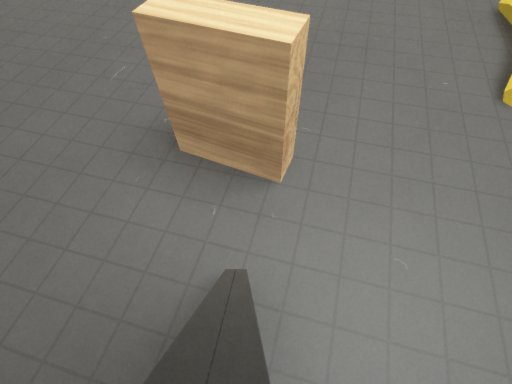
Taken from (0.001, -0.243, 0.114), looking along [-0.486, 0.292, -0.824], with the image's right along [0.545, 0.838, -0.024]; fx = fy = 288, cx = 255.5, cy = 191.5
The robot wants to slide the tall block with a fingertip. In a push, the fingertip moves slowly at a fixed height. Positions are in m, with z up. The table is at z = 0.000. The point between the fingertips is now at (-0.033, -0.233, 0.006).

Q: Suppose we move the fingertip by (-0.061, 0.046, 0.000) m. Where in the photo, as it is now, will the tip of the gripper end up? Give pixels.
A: (252, 135)

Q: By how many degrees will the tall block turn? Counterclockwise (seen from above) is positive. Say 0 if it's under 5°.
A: 39
